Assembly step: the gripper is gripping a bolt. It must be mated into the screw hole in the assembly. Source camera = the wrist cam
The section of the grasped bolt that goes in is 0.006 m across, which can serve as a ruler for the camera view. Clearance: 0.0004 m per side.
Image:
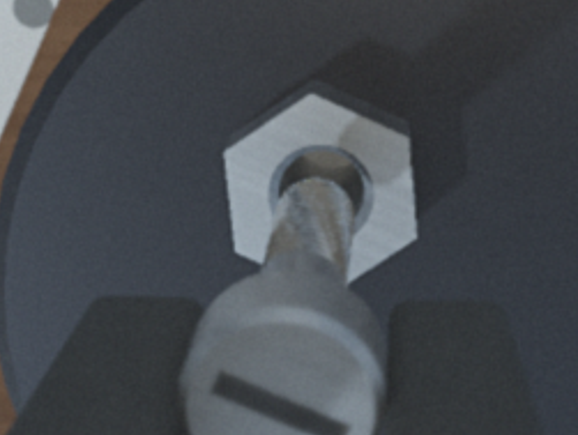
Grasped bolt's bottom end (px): (315, 214)
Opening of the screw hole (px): (321, 195)
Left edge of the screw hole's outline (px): (278, 187)
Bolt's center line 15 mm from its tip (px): (300, 297)
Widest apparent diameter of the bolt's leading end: 77 px
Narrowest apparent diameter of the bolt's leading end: 73 px
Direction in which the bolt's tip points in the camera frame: [-0.01, -0.21, 0.98]
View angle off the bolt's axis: 21°
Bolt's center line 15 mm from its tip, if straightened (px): (299, 296)
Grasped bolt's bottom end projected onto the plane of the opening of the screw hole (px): (319, 195)
